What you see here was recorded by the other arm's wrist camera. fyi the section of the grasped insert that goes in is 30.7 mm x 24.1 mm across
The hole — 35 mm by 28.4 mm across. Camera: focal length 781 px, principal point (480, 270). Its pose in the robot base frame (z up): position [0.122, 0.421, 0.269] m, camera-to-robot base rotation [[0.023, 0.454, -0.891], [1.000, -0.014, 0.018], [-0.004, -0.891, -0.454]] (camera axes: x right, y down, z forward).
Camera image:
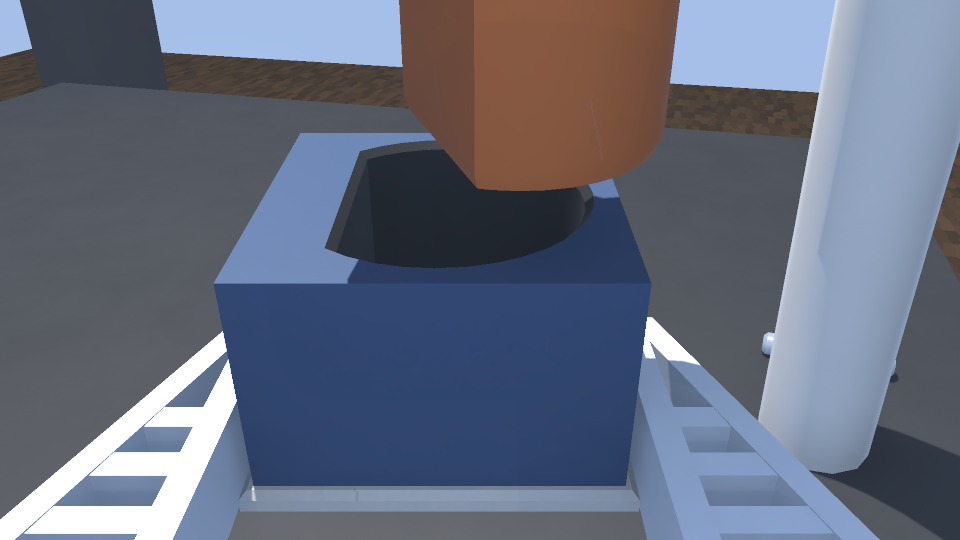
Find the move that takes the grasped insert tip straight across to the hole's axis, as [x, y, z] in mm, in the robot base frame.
[-8.9, -8.1, 0.5]
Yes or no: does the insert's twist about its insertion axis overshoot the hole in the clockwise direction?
No
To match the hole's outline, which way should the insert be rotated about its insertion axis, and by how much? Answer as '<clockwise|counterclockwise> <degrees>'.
clockwise 19
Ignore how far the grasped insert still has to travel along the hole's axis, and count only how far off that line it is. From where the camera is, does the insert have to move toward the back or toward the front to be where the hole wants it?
back
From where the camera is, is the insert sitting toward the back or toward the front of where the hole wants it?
front
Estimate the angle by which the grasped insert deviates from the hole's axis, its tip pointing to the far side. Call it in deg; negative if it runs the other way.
0
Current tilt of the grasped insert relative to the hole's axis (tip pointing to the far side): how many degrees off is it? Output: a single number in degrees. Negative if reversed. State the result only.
0
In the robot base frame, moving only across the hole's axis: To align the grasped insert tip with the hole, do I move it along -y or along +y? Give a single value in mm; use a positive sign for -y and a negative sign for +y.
8.1
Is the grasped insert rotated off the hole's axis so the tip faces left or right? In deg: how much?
0 degrees
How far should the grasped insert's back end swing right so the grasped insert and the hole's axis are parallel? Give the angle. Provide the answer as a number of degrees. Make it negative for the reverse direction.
0
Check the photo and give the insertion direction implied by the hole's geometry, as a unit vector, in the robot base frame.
[-0.05, 0.00, -1.00]
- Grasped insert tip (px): (514, 134)
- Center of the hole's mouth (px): (441, 193)
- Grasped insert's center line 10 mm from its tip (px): (516, 38)
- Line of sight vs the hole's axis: 66 degrees
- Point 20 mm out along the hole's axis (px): (437, 25)
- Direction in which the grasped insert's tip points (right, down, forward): [0.00, 0.87, 0.50]
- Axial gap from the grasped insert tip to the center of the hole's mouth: 10.7 mm
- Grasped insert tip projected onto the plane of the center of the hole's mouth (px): (512, 225)
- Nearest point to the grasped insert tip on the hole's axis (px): (439, 108)
